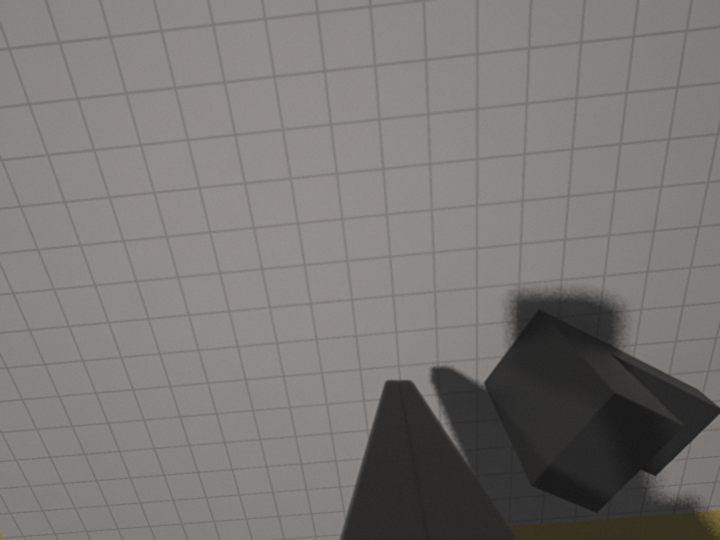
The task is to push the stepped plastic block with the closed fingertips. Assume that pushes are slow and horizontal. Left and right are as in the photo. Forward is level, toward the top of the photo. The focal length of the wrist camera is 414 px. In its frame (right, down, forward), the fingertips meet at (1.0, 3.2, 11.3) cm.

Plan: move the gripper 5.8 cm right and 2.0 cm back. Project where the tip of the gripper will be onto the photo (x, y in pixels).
(595, 444)

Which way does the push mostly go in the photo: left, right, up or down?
right

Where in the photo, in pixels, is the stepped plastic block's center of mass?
(589, 403)

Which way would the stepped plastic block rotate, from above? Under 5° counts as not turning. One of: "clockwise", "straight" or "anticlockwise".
straight
